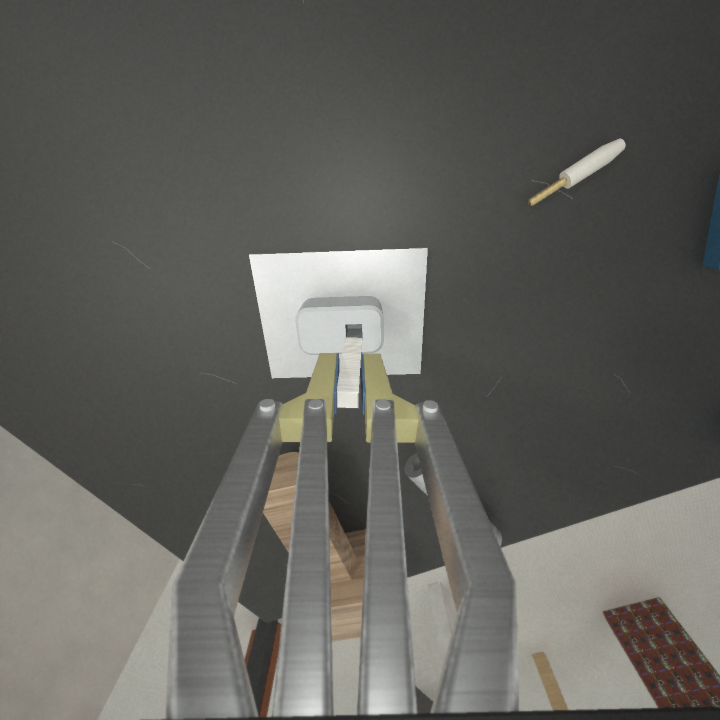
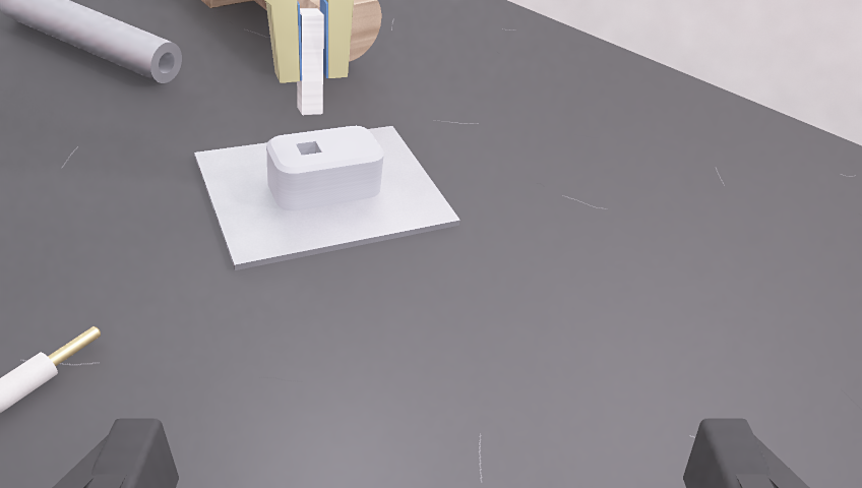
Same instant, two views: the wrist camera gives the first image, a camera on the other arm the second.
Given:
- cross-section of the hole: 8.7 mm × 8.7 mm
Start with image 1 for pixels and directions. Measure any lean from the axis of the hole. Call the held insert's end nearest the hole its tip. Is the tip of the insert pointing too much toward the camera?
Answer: Yes

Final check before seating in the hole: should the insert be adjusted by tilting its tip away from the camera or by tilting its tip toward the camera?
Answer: It should be adjusted by tilting its tip 9° away from the camera.
